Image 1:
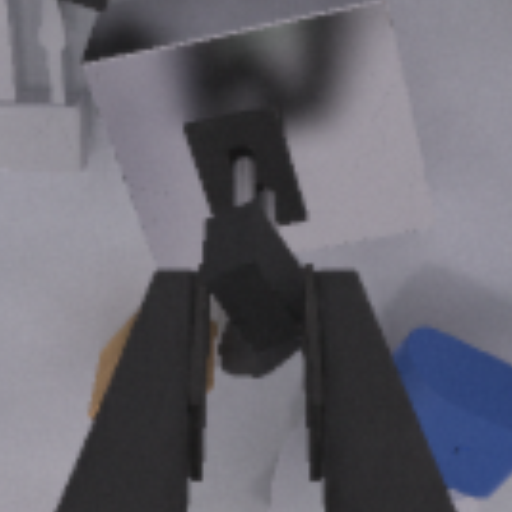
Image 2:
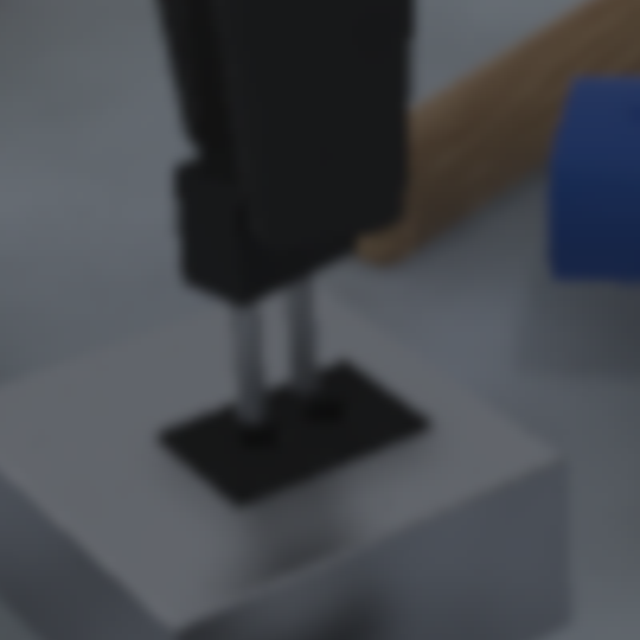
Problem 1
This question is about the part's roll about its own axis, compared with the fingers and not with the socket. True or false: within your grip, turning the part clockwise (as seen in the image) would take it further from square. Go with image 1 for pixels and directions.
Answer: False

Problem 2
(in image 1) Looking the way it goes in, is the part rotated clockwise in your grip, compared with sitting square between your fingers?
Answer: No

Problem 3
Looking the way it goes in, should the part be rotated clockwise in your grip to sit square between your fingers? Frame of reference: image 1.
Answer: Yes

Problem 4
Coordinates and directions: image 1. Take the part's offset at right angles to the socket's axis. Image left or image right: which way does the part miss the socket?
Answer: Image right

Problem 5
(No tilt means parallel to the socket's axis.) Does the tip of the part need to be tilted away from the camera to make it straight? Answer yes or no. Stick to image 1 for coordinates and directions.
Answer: yes

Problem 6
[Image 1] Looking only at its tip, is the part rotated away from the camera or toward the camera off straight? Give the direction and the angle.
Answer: Toward the camera, 2.4°

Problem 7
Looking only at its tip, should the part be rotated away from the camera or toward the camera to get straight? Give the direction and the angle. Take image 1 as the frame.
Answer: Away from the camera, 2.4°

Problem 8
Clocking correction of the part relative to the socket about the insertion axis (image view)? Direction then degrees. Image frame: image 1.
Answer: CW 14.0 deg
